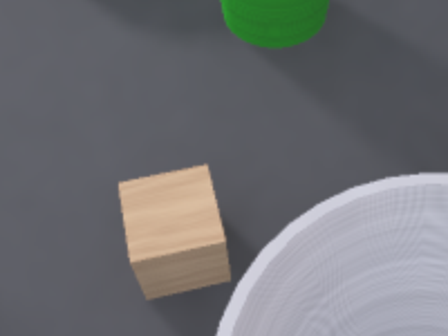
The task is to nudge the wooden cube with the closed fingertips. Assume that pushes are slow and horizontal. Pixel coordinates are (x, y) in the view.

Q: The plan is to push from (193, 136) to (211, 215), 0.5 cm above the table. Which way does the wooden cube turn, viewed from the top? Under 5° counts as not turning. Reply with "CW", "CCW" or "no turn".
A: CW
